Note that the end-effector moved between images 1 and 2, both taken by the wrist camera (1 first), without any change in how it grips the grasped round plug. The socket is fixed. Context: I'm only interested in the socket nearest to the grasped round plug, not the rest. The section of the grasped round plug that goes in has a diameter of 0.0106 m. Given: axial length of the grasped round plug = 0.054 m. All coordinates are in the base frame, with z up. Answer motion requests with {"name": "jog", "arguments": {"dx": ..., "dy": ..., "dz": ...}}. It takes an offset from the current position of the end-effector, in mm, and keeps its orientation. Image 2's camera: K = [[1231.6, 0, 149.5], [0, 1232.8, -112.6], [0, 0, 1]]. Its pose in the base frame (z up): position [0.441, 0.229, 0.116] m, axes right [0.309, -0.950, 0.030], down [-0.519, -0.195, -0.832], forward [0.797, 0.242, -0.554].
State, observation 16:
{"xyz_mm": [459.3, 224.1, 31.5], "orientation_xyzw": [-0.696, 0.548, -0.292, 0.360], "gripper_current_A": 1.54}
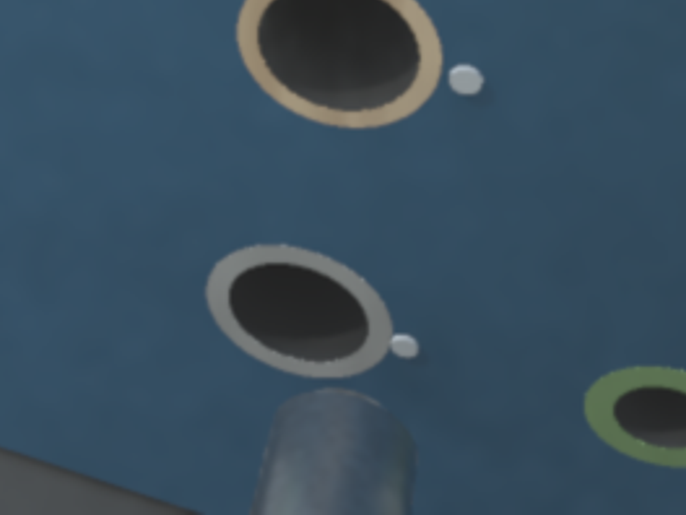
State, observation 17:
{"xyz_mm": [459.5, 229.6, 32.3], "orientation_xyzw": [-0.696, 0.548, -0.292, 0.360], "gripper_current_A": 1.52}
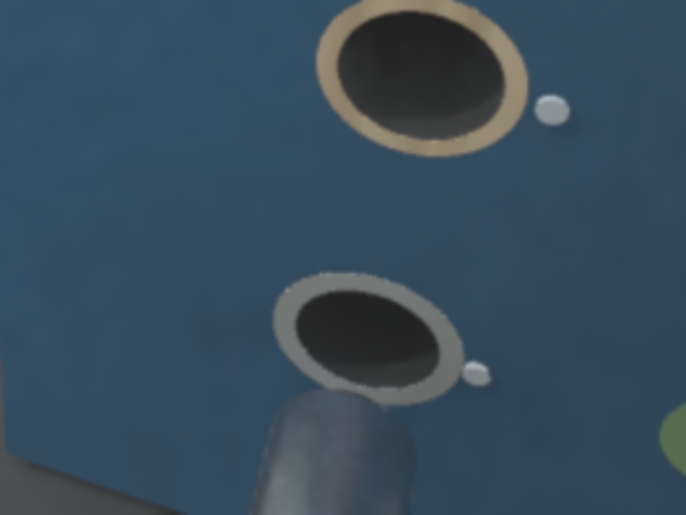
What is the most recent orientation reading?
[-0.696, 0.548, -0.292, 0.360]

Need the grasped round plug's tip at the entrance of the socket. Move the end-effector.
{"name": "jog", "arguments": {"dx": 7.5, "dy": -0.1, "dz": 0.1}}

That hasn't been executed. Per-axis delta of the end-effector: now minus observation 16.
[0.2, 5.5, 0.8]

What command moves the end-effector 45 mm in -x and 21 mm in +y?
{"name": "jog", "arguments": {"dx": -45.0, "dy": 21.0, "dz": 0.0}}
